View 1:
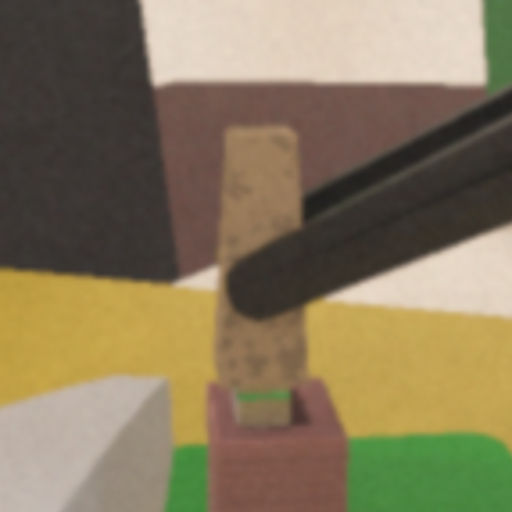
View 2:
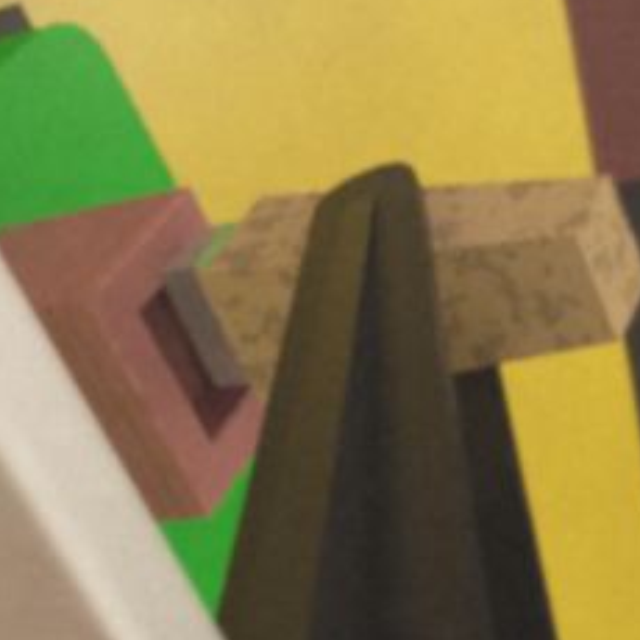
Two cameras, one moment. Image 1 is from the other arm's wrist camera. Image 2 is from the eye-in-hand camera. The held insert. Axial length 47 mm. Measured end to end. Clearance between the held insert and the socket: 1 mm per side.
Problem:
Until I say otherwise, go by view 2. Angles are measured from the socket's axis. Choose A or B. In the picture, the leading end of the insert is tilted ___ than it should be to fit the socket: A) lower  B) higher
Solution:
B

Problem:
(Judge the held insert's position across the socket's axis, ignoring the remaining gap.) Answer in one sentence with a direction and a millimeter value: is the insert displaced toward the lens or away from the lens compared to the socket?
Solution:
It is displaced 0.9 mm away from the lens.

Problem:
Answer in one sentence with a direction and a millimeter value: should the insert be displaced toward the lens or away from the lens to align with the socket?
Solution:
It should be displaced 0.9 mm toward the lens.

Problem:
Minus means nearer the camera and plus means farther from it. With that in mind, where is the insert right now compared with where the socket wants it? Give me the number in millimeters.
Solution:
+0.9 mm

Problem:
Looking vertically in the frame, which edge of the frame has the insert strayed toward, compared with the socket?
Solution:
The top edge

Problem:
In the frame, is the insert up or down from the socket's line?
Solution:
It's up from the line in the frame.

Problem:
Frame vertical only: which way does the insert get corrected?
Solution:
Toward the bottom
